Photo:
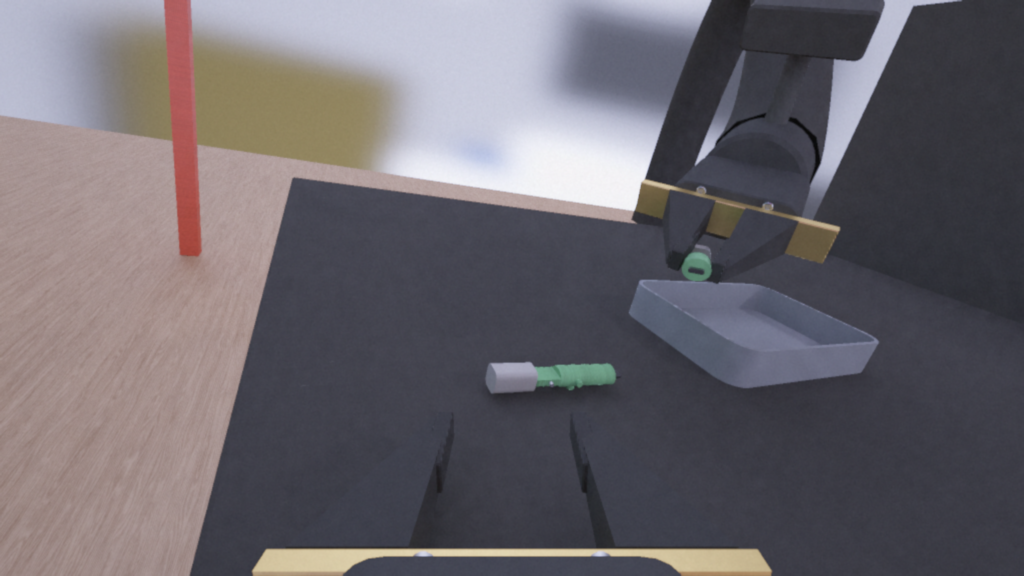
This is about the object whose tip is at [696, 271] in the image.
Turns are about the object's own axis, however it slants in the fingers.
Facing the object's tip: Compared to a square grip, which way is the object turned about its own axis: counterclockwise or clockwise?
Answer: counterclockwise
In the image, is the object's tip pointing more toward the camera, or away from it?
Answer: toward
